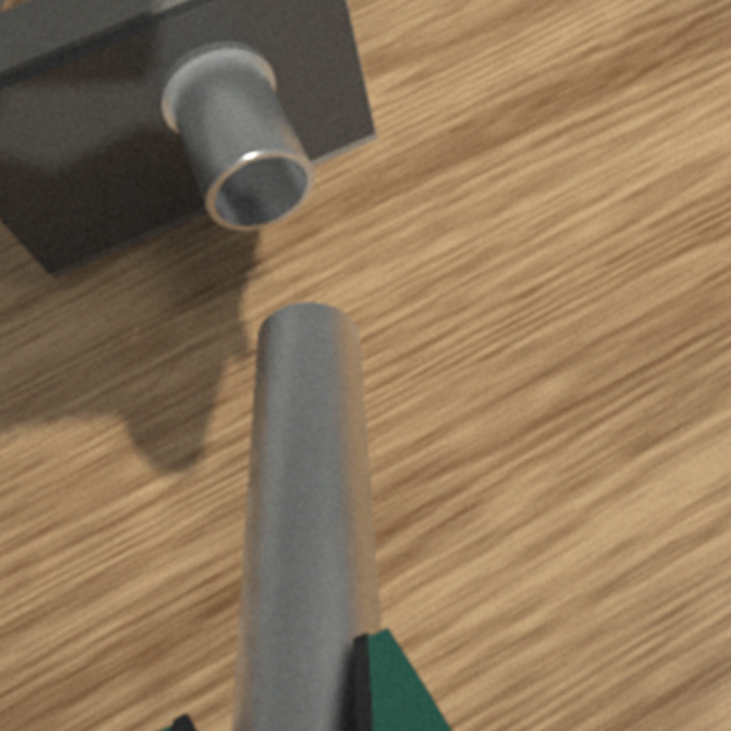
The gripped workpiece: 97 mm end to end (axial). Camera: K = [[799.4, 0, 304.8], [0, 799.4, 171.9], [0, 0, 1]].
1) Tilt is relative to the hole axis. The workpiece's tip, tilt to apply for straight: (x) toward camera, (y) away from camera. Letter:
x
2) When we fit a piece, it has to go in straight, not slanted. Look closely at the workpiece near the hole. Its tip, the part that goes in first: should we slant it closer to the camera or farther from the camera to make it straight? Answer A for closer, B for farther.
A
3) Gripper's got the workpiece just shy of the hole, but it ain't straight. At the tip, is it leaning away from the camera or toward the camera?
Away
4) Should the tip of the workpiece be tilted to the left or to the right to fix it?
The tip should be tilted to the left.
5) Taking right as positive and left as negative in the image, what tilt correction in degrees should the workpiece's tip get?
-16.4°
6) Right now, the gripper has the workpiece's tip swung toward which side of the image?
Right
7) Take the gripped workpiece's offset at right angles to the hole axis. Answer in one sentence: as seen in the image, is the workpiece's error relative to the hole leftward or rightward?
Its error is leftward.
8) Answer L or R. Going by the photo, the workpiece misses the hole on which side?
L
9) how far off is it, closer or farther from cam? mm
closer, 7 mm
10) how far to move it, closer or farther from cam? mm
farther, 7 mm
